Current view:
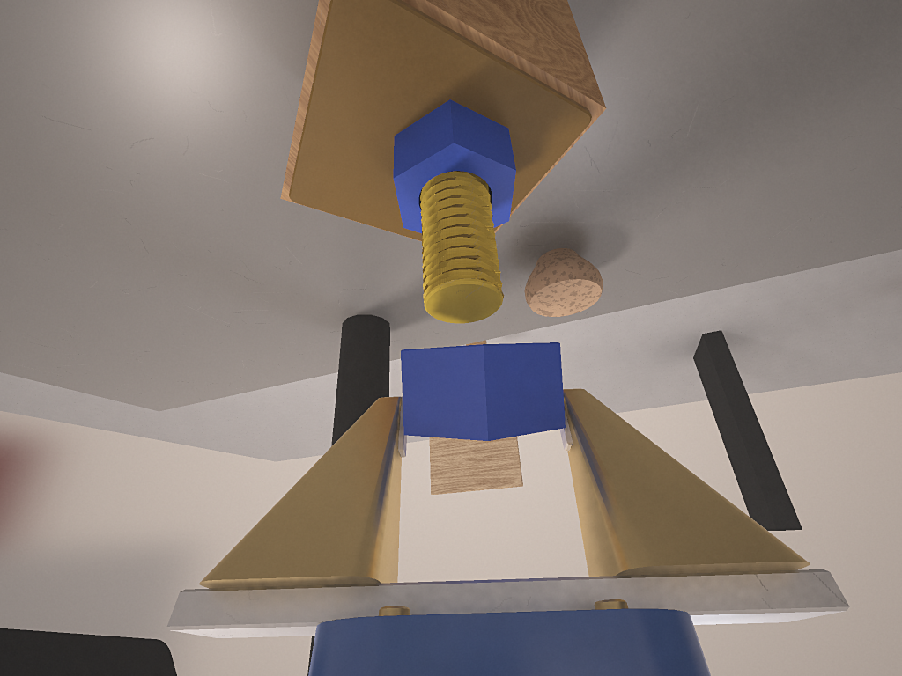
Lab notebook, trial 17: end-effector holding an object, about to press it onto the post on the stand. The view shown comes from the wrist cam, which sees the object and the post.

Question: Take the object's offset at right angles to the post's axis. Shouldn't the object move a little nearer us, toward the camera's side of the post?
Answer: No

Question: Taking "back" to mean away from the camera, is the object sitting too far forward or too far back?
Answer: too far forward

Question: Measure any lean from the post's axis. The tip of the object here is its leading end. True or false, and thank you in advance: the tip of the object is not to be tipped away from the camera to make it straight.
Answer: False

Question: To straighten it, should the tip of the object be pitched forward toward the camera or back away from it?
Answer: The tip should be pitched back away from the camera.

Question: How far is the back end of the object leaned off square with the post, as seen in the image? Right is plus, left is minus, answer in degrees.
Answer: -1.9°

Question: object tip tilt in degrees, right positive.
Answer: 1.9

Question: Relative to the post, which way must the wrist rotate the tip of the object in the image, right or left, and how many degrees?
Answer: Left, 1.9 degrees

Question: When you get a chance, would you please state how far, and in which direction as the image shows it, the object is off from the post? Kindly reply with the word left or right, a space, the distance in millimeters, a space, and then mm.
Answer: right 3 mm

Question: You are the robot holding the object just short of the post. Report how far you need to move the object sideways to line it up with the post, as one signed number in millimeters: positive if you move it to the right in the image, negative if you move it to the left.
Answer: -3 mm
